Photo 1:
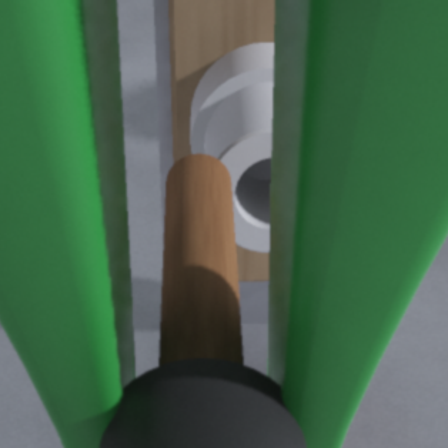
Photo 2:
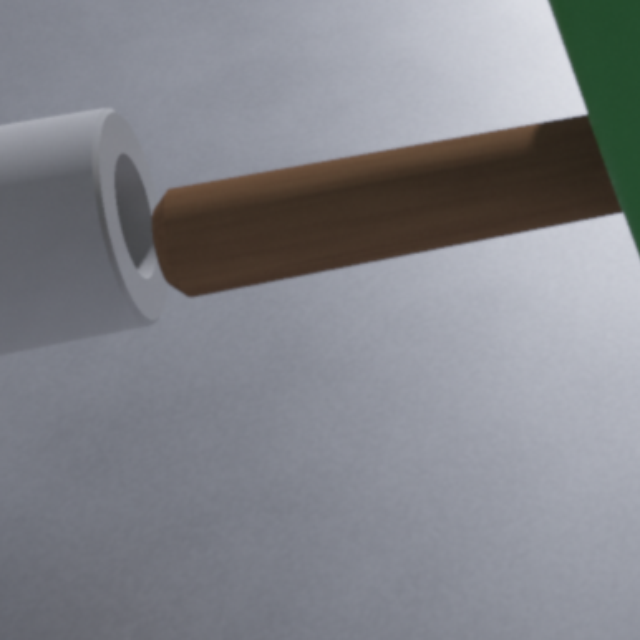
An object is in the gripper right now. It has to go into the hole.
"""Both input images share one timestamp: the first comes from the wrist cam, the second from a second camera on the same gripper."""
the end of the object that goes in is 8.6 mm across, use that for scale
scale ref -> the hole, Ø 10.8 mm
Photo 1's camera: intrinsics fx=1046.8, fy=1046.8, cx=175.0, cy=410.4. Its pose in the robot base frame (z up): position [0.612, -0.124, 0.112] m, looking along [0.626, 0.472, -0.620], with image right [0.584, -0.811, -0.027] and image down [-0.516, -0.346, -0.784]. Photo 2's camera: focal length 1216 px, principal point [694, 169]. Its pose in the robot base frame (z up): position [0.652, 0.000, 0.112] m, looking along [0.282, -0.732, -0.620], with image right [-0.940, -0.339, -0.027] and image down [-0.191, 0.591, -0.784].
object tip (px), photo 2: [164, 246]
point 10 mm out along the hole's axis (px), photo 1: [279, 229]

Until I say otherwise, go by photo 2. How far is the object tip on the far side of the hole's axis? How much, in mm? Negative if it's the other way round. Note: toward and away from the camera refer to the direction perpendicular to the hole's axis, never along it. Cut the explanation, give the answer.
-11
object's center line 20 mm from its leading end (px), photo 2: [426, 197]
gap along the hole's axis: 4 mm
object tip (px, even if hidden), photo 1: [198, 180]
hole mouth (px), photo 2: [135, 215]
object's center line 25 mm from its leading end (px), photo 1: [200, 279]

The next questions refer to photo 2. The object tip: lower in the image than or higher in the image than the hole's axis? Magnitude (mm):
3 mm lower
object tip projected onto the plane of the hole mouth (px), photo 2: [106, 257]
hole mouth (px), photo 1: [274, 194]
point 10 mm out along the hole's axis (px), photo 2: [257, 193]
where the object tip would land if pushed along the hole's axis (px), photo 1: [198, 166]
